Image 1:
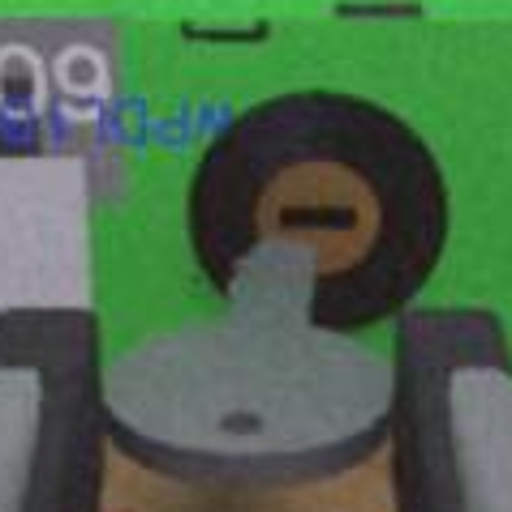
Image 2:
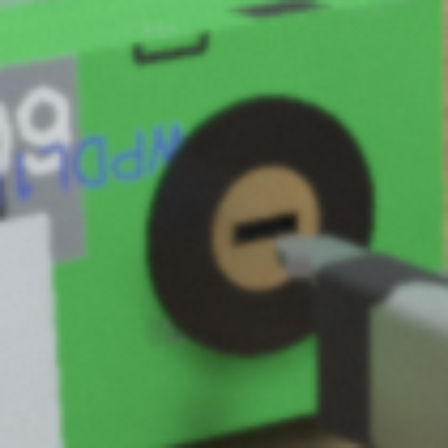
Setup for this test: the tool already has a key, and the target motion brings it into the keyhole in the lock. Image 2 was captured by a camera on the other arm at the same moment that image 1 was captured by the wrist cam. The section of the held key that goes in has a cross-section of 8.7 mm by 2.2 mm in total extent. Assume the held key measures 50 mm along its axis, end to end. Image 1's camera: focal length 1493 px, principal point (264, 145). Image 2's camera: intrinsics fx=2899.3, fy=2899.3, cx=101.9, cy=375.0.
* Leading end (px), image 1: (278, 246)
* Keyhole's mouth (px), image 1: (317, 218)
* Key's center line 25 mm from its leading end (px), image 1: (260, 340)
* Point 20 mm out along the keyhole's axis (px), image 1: (316, 288)
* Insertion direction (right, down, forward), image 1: [0.04, -0.34, 0.94]
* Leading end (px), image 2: (284, 248)
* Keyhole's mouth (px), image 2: (266, 228)
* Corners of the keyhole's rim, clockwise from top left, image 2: (232, 223), (298, 210), (299, 233), (233, 247)
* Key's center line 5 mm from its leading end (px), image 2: (306, 256)
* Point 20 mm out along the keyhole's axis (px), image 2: (362, 266)
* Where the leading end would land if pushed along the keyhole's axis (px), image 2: (234, 228)
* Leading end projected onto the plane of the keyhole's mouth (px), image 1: (281, 211)
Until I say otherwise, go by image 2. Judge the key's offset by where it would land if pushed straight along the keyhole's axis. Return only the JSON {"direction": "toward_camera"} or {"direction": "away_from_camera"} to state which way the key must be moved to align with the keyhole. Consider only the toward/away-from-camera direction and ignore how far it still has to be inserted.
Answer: {"direction": "away_from_camera"}
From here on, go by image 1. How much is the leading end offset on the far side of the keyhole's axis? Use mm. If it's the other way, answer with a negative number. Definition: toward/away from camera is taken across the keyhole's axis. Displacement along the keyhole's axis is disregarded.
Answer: -0.7
